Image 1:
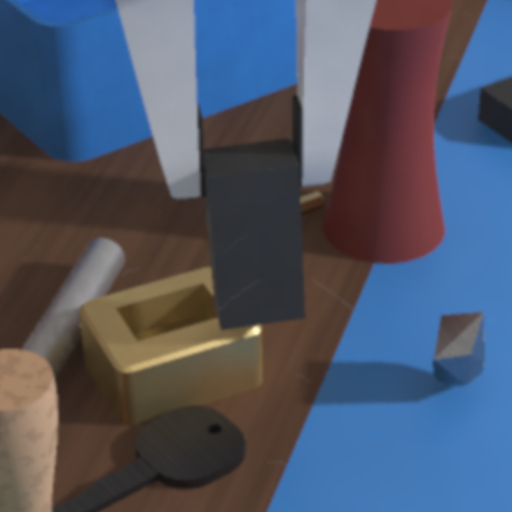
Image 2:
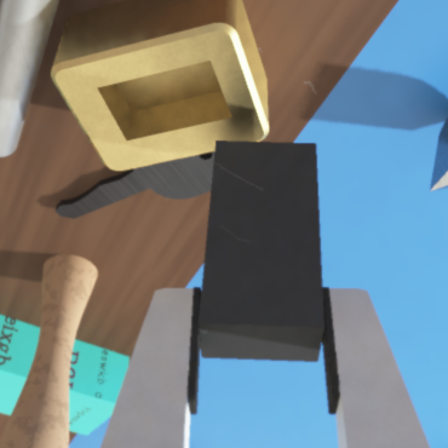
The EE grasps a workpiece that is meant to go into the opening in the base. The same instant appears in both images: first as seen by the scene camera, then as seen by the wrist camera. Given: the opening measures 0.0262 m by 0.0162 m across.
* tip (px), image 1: (259, 310)
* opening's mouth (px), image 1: (171, 311)
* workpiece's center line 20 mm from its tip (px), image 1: (255, 249)
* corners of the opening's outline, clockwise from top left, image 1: (115, 308), (203, 282), (227, 314), (137, 341)
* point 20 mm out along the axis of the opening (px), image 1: (167, 251)
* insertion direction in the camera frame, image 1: [0.00, 0.77, 0.64]
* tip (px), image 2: (265, 161)
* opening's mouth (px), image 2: (166, 102)
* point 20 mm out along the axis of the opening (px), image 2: (158, 164)
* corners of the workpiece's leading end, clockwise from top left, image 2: (215, 140), (316, 142), (311, 182), (217, 179)
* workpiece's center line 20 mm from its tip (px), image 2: (263, 227)
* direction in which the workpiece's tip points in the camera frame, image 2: [0.04, -0.77, 0.64]
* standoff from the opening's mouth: 6.5 mm
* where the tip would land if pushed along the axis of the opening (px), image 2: (264, 142)
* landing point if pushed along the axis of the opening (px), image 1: (259, 329)

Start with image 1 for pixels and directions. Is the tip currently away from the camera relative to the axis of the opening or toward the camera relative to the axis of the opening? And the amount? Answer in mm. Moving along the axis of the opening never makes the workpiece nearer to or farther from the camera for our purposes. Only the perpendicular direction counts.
9.3 mm toward

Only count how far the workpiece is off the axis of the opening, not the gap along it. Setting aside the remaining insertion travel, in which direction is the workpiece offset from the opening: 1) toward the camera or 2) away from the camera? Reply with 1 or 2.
1

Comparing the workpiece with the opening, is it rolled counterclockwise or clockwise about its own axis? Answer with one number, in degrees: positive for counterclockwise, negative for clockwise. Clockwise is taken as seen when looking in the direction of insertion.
-16

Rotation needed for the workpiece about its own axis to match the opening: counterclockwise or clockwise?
counterclockwise

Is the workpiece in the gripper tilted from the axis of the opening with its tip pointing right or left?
right

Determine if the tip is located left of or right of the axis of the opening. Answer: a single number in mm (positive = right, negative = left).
23.7

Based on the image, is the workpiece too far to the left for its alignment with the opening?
No

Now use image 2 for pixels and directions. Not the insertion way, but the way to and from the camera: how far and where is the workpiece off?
10.7 mm too far from the camera

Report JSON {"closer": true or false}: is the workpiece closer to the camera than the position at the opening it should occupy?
{"closer": false}
